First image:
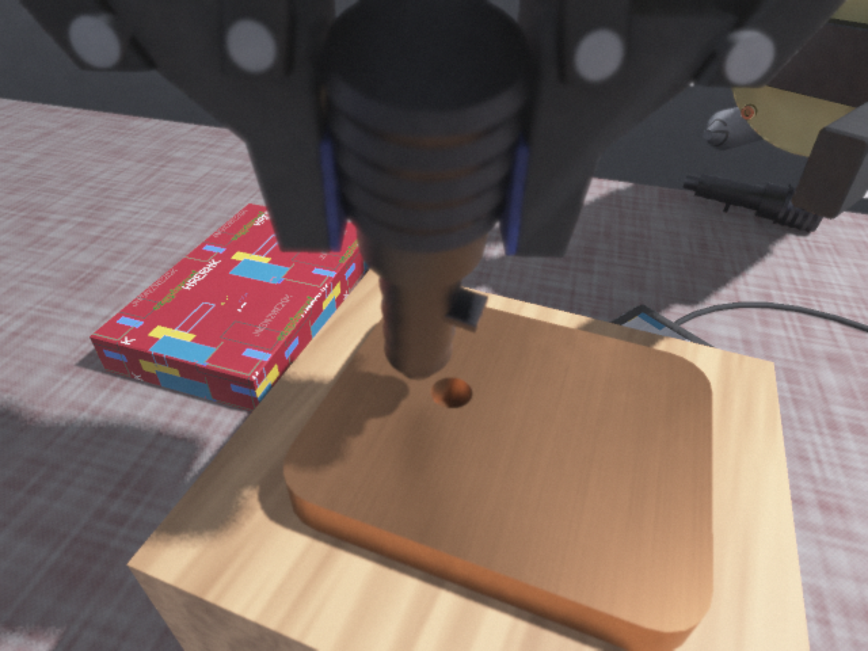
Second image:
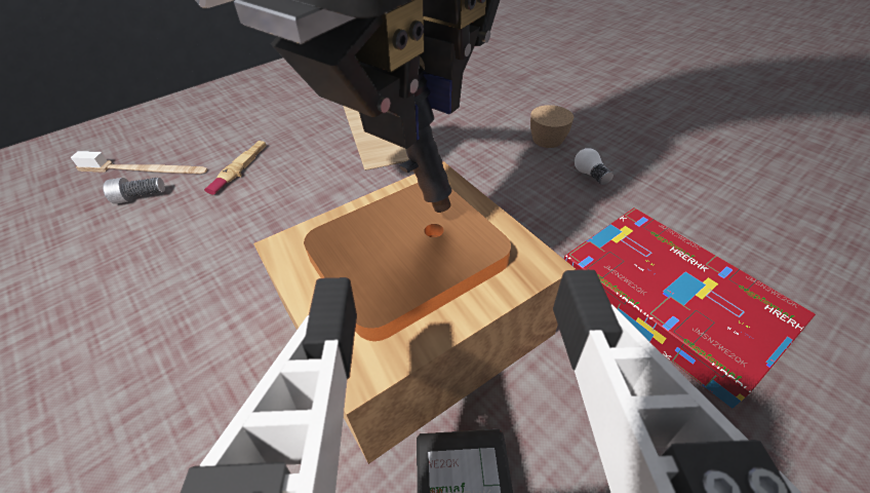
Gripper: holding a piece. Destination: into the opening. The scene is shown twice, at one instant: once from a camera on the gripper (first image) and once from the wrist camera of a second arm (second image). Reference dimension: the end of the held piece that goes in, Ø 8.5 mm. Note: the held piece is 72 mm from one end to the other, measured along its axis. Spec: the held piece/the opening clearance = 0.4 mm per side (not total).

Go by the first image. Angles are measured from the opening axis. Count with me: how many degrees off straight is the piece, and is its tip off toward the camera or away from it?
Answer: 19 degrees, away from the camera.
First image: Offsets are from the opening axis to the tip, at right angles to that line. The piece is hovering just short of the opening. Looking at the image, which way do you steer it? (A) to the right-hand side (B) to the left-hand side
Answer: A
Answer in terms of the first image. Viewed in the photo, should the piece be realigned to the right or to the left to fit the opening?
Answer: Right
